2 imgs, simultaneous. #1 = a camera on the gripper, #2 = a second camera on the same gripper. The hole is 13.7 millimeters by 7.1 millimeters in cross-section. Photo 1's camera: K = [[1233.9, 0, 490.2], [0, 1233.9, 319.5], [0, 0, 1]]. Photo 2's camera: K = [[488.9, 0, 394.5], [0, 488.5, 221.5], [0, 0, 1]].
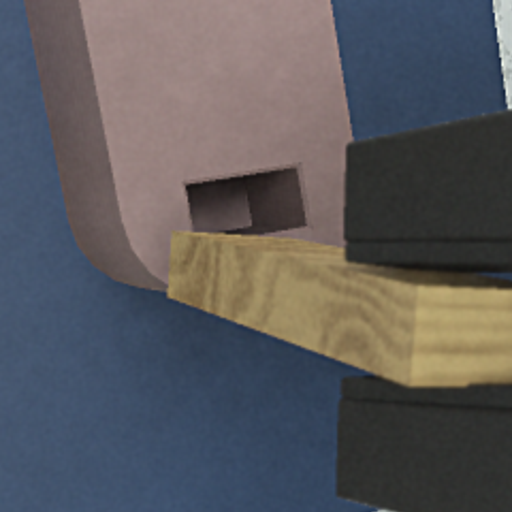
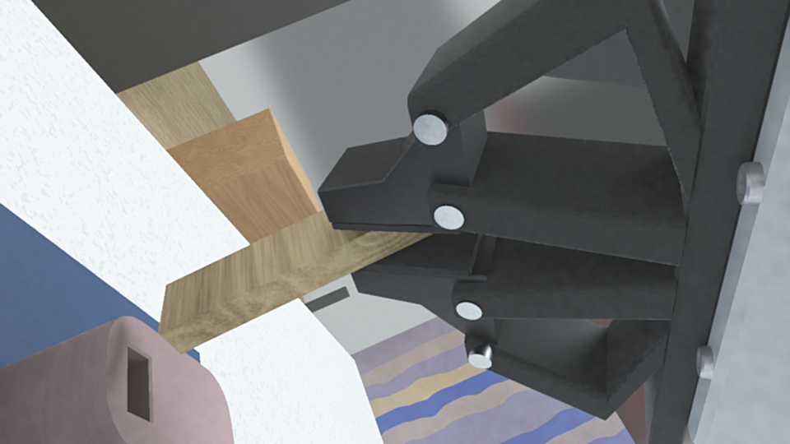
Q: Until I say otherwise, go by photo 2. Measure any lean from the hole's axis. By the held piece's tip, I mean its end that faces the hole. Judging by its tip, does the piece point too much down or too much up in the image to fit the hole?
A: down
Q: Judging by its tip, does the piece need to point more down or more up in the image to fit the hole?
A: up
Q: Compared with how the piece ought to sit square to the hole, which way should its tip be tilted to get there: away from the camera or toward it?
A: Toward it
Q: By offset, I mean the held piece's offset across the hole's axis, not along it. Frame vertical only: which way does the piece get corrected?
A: Toward the bottom
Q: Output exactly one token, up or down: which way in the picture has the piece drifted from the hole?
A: up
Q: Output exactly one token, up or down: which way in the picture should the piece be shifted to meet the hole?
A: down
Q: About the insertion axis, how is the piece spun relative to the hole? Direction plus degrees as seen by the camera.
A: CW 13°
